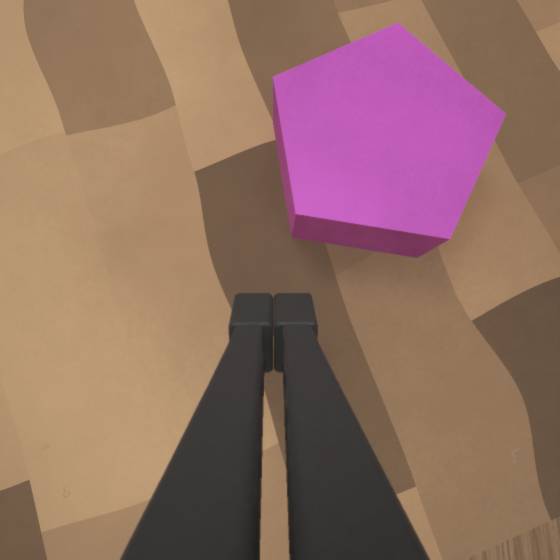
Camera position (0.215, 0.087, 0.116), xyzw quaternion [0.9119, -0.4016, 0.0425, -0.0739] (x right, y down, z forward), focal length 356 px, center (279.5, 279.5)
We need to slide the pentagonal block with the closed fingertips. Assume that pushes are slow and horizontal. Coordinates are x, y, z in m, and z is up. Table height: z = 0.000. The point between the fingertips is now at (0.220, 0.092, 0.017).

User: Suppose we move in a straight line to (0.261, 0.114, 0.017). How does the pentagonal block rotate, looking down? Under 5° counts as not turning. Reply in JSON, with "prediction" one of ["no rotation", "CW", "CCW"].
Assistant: {"prediction": "CW"}
